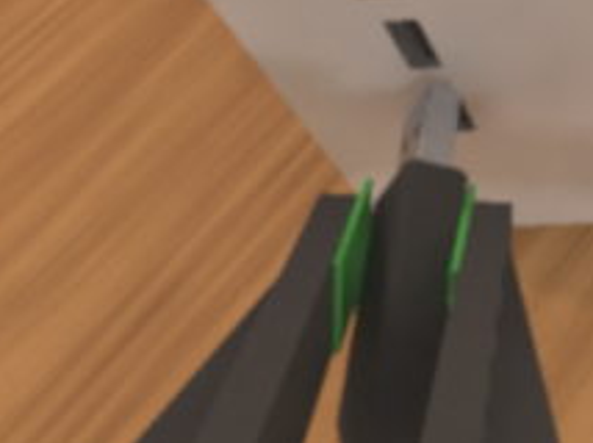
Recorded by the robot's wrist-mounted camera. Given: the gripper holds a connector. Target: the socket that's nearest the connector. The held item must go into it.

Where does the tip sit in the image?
(432, 105)
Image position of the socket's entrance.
(450, 111)
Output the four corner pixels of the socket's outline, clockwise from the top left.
(422, 91), (455, 89), (477, 130), (446, 132)
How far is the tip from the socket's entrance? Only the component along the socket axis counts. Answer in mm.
2.4 mm
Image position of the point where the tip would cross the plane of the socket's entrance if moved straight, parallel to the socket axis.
(434, 89)
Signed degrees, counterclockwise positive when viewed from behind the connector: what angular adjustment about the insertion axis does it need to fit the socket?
+34.6
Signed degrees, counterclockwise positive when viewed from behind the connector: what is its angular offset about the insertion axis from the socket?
-34.6
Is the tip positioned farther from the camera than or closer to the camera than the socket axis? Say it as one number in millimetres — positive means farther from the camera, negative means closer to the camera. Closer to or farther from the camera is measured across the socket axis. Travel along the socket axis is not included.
-5.8
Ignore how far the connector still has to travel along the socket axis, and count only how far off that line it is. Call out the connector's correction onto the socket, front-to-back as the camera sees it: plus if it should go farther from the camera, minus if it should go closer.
+5.8 mm
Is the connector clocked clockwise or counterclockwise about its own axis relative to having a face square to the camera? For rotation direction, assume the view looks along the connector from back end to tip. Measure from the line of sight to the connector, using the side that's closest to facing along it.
Clockwise
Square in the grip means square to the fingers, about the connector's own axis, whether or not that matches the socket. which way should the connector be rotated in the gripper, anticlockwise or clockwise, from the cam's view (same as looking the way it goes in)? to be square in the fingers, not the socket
anticlockwise
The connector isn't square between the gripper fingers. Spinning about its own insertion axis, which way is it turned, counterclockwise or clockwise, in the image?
clockwise
